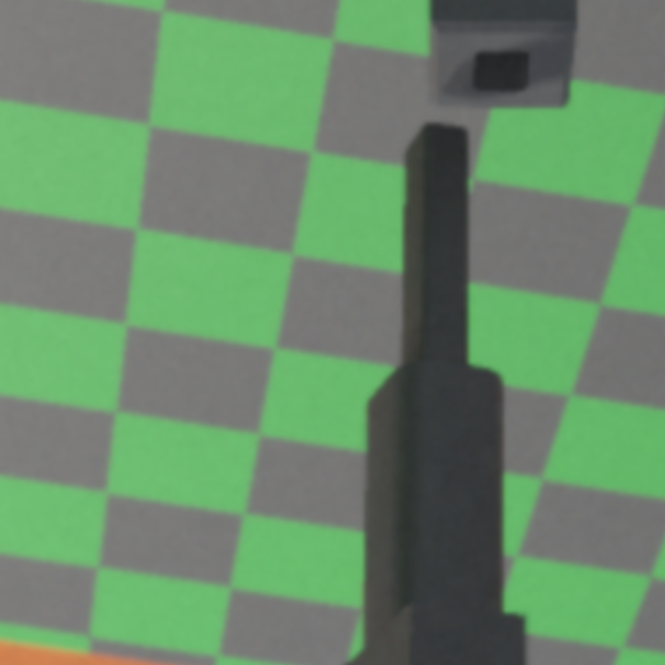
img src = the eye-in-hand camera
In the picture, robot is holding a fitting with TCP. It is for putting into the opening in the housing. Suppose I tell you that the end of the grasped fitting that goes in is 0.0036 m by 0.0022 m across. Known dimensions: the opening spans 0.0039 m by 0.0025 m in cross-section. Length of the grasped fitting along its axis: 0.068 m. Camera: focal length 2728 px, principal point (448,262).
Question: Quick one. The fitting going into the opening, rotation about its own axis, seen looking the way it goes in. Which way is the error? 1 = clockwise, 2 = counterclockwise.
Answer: 1

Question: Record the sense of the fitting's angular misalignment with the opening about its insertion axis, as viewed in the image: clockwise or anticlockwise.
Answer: clockwise

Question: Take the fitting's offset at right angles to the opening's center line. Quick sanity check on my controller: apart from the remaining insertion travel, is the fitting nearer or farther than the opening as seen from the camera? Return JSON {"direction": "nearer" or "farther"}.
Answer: {"direction": "farther"}

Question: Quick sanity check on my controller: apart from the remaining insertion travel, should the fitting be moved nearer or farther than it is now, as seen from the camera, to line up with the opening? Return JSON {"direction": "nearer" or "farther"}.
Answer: {"direction": "nearer"}

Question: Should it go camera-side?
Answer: Yes.

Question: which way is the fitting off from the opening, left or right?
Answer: left

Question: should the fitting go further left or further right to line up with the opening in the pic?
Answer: further right

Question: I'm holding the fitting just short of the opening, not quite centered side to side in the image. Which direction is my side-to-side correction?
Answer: Rightward.
